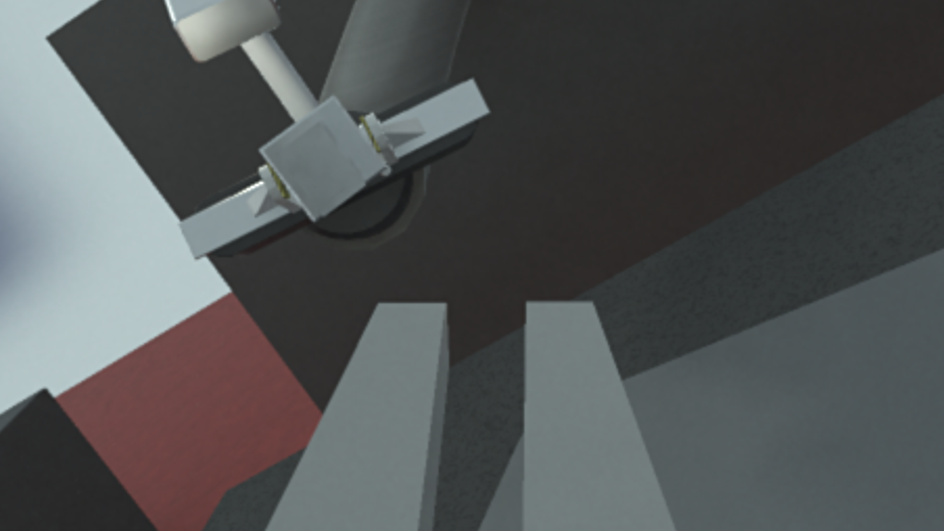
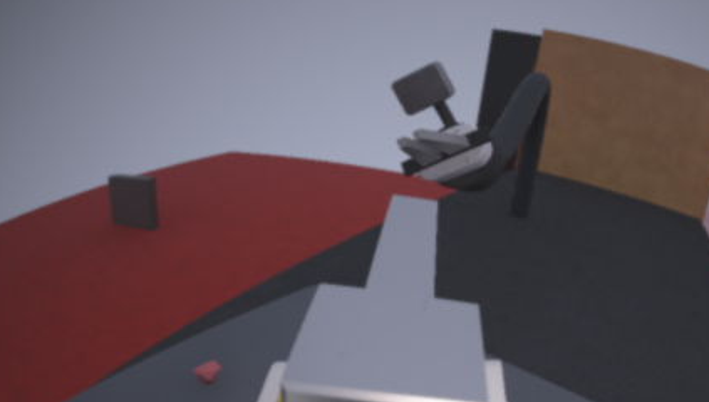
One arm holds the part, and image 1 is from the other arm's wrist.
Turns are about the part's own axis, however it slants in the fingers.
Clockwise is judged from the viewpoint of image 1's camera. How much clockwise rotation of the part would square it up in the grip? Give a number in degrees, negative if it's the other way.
11
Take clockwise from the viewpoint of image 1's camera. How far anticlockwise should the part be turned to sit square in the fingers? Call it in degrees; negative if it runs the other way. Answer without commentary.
-11
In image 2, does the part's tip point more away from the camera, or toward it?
away
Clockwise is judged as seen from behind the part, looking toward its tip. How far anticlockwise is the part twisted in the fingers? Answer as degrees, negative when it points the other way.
-11
